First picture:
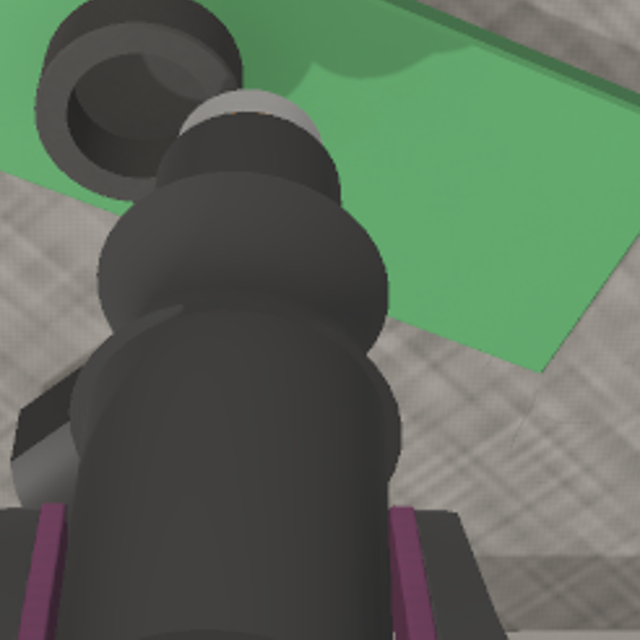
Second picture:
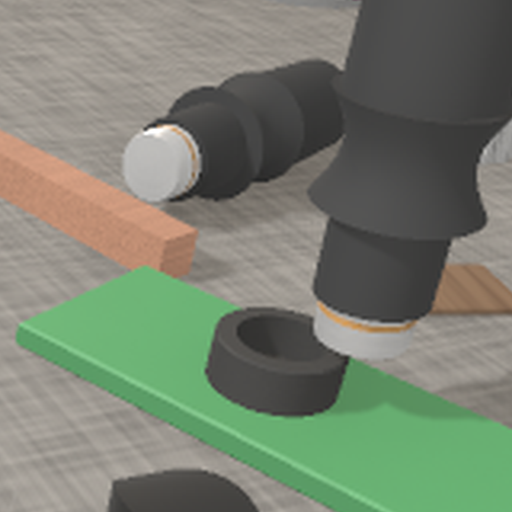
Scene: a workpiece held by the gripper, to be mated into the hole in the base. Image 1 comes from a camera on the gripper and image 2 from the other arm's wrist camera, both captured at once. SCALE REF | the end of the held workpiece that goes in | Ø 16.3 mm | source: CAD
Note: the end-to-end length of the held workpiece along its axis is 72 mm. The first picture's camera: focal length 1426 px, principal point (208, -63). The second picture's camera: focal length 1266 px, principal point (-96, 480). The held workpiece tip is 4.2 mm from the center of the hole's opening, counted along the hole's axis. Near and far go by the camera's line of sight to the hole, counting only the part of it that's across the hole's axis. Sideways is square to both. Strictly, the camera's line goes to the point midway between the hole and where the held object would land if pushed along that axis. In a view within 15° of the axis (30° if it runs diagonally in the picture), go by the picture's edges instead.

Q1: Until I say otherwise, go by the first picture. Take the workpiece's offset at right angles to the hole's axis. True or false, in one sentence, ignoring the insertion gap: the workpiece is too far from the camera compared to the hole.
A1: True, it is too far from the camera.
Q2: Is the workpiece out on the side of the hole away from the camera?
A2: Yes
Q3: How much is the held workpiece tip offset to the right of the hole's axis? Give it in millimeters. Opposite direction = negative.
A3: 12.6
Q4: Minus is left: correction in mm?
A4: -12.6 mm
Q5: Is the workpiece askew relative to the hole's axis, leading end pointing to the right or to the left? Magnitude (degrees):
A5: Right, 2°
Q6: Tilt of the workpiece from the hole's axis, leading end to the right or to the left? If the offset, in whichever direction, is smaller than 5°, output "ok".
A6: ok
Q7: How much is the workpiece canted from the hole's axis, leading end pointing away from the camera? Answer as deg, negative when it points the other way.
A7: 0
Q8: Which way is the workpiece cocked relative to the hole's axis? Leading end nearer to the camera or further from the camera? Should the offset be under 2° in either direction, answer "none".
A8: none
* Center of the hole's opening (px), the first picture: (139, 117)
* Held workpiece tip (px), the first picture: (250, 149)
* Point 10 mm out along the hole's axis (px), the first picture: (133, 166)
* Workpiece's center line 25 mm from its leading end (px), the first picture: (242, 293)
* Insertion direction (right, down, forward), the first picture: [0.01, -0.42, 0.91]
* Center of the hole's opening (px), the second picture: (282, 338)
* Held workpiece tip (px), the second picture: (360, 337)
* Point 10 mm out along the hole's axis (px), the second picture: (296, 288)
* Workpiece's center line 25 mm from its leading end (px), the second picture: (396, 201)
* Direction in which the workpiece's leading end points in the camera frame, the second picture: [-0.02, 0.82, 0.58]
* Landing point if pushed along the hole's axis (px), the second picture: (354, 358)
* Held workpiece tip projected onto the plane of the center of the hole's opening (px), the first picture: (249, 128)
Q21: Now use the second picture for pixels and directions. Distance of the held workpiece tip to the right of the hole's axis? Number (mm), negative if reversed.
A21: 12.6
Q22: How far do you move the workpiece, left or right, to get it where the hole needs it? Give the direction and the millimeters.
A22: 12.6 mm left
